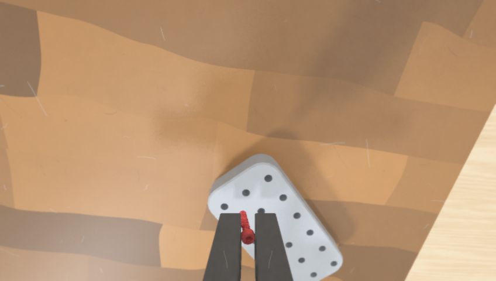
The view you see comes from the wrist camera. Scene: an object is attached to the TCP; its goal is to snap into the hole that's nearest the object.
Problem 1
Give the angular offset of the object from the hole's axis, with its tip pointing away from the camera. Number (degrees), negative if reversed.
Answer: +1.8

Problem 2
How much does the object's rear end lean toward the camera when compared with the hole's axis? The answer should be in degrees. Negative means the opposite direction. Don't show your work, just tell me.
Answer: +1.8

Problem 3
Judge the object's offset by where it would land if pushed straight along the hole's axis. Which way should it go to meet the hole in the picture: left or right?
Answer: Right

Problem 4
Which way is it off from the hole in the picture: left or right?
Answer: Left

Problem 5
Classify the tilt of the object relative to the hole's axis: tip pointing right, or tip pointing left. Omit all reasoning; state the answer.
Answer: Left

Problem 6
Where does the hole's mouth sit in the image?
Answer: x=246, y=192

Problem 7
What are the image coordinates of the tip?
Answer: x=242, y=213

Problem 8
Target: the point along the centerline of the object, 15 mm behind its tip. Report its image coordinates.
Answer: x=247, y=232

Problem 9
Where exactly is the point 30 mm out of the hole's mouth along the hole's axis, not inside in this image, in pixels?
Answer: x=247, y=225

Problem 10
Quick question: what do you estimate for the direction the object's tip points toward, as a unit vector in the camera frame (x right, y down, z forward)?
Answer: [-0.16, -0.28, 0.95]

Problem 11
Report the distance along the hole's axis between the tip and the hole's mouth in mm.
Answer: 20 mm

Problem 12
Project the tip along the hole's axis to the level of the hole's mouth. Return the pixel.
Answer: x=242, y=192

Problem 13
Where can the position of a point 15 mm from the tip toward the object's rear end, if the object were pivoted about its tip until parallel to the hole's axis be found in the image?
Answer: x=243, y=233

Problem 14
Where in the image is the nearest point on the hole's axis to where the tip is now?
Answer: x=247, y=213
